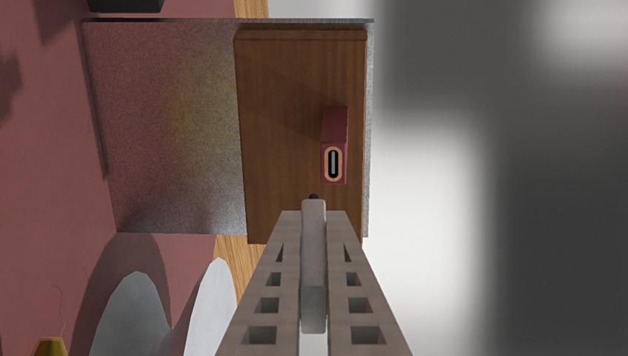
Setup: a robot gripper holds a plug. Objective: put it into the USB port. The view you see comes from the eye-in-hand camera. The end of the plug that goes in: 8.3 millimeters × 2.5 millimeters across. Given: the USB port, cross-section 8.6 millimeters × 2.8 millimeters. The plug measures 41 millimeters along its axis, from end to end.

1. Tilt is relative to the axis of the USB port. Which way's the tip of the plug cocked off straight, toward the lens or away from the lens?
Away
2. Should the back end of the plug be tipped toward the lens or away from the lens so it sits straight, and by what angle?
Away from the lens, 2°
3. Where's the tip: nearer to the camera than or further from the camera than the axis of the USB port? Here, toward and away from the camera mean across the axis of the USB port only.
further
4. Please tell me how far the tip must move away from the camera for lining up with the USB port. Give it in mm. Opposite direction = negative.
-6.5
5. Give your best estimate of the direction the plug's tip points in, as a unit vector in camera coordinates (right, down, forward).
[0.00, -0.46, 0.89]
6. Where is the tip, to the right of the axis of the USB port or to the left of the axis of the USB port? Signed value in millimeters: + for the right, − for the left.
-4.0
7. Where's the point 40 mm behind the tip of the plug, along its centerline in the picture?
(313, 306)
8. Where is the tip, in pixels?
(313, 207)
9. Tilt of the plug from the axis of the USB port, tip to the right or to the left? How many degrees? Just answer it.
left, 3 degrees
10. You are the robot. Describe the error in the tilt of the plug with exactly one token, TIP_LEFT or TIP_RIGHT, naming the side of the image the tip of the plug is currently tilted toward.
TIP_LEFT
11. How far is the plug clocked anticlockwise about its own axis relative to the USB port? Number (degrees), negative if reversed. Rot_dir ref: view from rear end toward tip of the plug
-1
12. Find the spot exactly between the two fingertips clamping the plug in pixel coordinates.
(313, 236)
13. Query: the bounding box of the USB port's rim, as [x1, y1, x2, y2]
[327, 149, 338, 178]
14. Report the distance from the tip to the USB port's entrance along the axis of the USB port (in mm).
12.0 mm
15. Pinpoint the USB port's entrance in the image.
(333, 164)
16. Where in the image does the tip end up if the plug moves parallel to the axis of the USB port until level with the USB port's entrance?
(316, 183)
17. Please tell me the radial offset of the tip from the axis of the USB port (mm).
7.6 mm
